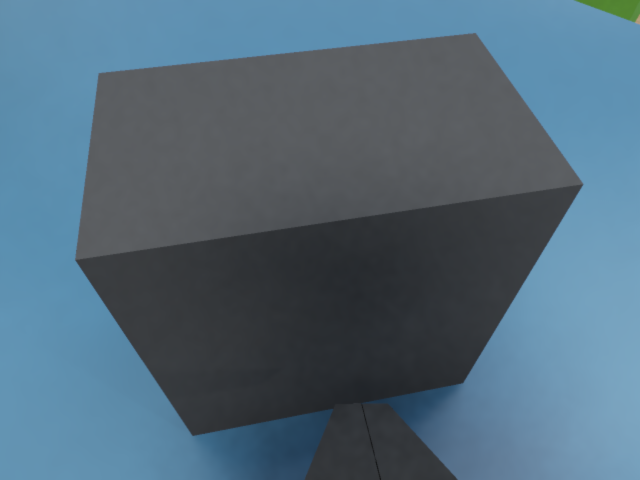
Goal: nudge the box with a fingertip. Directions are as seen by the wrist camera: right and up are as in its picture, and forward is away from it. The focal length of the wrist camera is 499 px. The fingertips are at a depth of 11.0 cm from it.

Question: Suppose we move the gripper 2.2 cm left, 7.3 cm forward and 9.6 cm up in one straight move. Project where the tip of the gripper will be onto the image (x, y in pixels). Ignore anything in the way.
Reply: (283, 84)

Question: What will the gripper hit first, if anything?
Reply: The box

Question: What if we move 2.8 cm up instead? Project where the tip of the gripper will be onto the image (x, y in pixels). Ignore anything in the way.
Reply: (360, 285)

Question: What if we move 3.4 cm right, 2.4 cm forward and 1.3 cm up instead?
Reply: (479, 333)
